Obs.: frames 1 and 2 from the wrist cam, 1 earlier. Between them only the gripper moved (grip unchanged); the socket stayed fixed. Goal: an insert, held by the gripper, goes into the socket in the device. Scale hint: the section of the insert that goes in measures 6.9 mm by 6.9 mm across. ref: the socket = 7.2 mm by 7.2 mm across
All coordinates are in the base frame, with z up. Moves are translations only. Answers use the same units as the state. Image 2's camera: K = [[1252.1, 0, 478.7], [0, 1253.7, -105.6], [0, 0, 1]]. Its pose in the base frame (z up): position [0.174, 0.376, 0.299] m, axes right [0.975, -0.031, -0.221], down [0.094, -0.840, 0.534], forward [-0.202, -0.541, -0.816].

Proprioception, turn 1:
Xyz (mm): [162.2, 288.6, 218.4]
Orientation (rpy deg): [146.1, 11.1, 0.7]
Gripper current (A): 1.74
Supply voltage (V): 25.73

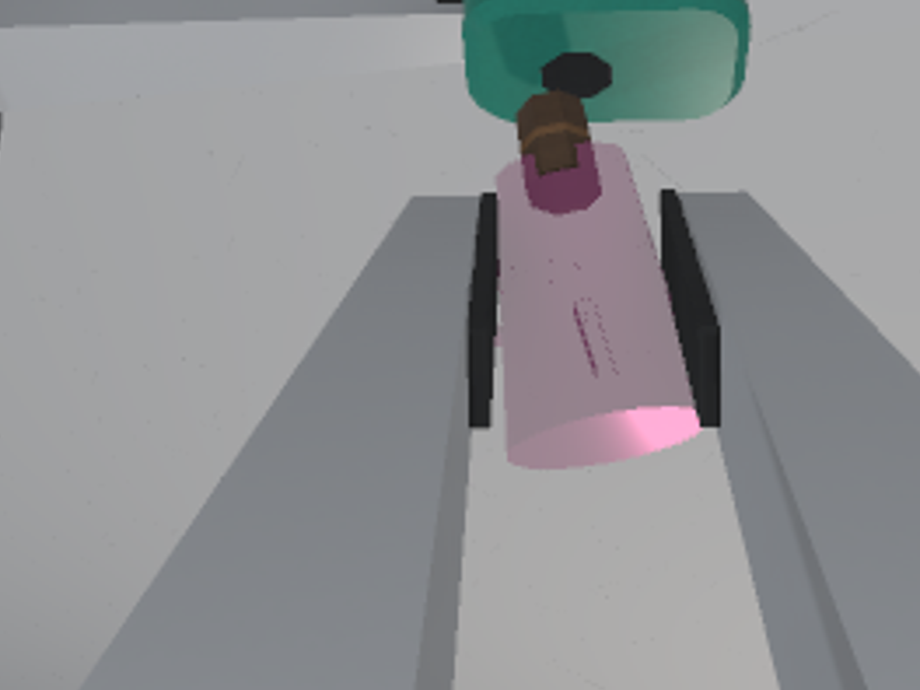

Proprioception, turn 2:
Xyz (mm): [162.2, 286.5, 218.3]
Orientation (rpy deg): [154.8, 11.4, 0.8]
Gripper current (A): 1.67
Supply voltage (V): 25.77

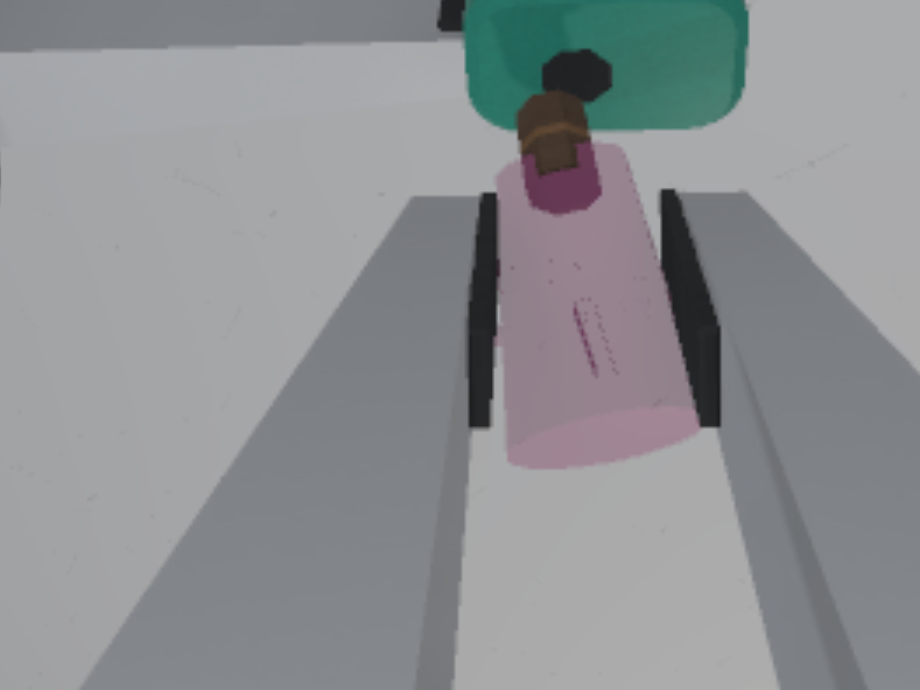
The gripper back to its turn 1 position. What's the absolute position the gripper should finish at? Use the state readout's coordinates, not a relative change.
[162.2, 288.6, 218.4]
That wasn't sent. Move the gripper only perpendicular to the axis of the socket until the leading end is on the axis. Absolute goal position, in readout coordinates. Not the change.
[164.9, 288.8, 217.8]
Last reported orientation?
[154.8, 11.4, 0.8]
